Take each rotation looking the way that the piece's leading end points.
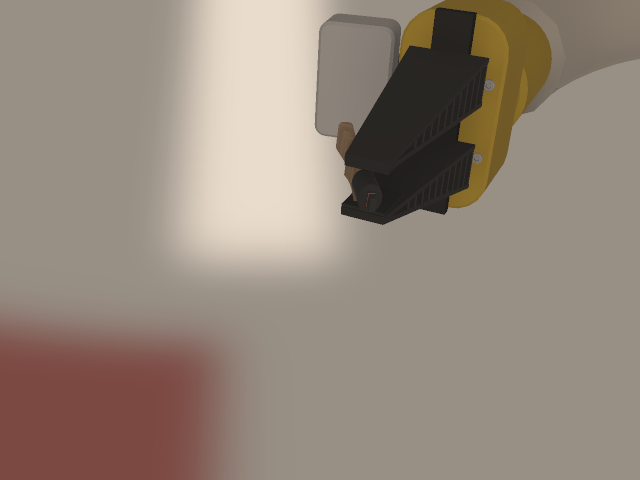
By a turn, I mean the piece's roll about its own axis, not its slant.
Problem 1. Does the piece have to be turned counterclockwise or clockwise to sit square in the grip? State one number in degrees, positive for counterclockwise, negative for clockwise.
-3.7
